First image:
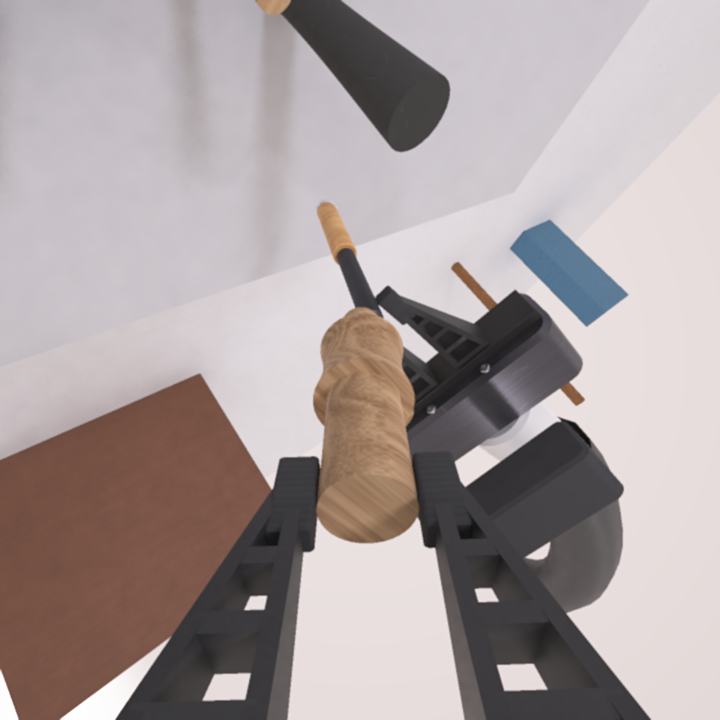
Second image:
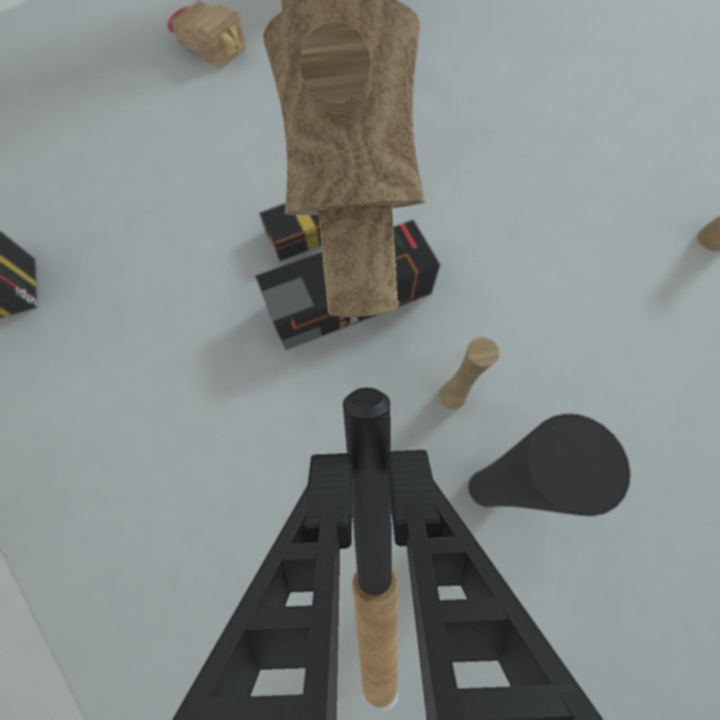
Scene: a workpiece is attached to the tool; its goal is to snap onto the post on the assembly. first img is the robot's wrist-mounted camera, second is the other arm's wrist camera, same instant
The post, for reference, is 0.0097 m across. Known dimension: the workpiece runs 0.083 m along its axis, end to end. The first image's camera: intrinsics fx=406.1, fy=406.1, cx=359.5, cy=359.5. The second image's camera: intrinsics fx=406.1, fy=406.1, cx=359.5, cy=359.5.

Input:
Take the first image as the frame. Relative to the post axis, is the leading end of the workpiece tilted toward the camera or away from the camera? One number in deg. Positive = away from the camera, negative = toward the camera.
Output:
+12
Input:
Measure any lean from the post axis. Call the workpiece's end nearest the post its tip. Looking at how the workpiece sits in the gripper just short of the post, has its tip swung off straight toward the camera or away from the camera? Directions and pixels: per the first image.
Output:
Its tip has swung 12° away from the camera.
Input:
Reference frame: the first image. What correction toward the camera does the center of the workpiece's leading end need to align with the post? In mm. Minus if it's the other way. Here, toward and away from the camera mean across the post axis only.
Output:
-10.8
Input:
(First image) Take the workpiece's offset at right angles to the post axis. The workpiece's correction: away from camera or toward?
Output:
Away from the camera.
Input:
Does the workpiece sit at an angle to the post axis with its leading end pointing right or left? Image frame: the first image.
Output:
right
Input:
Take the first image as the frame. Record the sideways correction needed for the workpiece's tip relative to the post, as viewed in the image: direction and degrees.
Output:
Left, 7°
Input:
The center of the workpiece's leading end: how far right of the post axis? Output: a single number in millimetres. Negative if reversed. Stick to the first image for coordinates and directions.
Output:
-4.8
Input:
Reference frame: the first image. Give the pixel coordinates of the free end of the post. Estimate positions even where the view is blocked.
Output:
(373, 322)
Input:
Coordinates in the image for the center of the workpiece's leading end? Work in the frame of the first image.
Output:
(360, 325)
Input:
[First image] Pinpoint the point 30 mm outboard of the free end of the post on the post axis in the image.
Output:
(392, 368)
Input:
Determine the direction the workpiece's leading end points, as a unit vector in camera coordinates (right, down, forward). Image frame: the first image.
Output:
[-0.01, -0.50, 0.86]
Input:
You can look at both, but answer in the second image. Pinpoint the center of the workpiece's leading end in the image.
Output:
(362, 310)
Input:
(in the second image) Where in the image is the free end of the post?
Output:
(366, 396)
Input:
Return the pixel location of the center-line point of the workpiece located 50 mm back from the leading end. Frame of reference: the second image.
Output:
(340, 23)
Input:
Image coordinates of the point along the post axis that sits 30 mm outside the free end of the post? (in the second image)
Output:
(359, 247)
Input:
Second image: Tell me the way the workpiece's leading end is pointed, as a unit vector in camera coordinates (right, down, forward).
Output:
[0.08, 0.95, 0.29]
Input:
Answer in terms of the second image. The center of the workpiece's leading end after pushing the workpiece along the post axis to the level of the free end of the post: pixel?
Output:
(365, 365)
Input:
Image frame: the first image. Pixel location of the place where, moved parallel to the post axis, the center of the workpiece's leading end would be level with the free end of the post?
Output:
(353, 305)
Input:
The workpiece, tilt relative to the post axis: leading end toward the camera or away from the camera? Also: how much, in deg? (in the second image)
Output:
toward, 14 degrees
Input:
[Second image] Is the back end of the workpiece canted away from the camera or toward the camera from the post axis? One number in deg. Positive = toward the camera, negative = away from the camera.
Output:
-14
